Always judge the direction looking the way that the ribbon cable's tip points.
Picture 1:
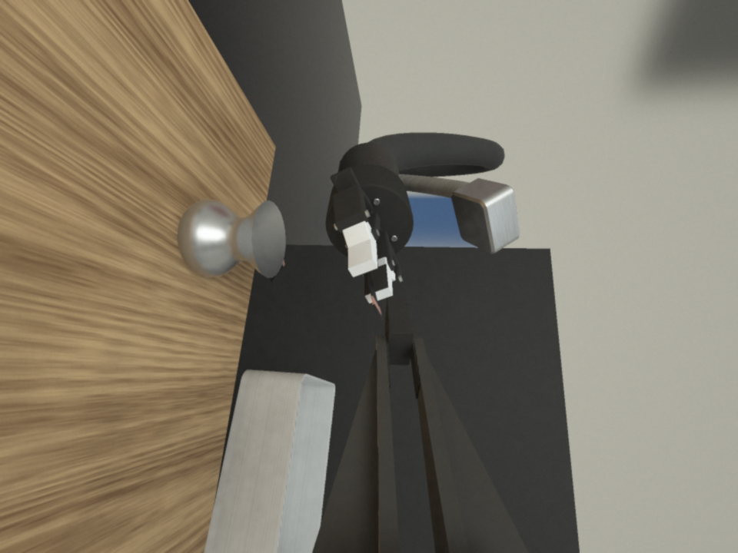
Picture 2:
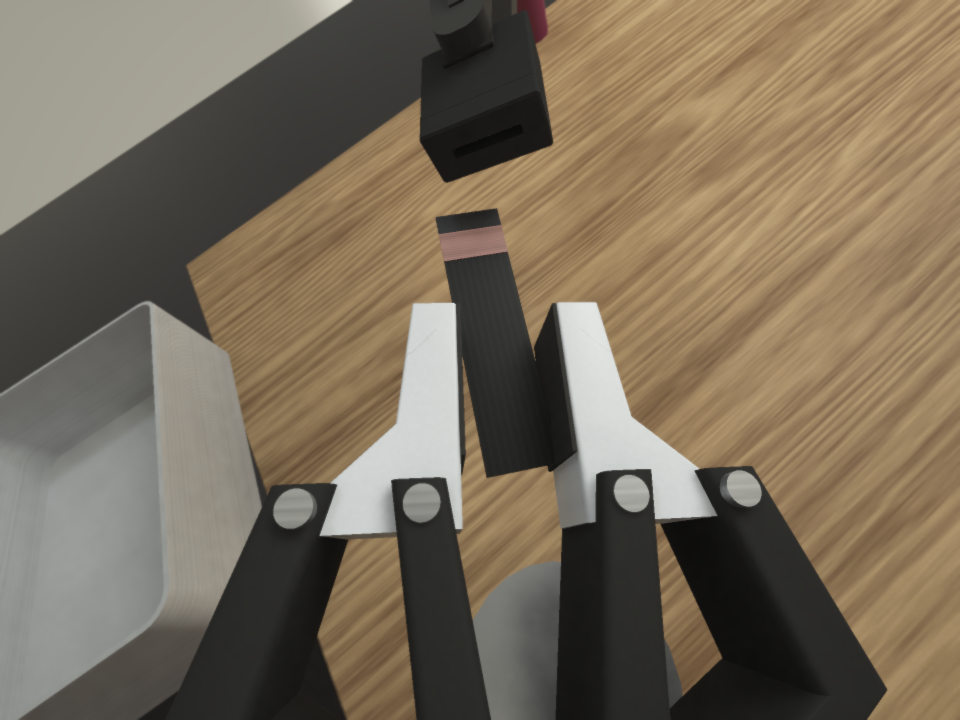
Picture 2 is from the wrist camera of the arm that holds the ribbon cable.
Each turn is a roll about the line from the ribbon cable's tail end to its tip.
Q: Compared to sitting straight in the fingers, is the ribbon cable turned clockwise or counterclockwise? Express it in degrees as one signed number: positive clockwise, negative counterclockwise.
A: -2
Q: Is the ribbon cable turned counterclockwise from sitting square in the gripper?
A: Yes
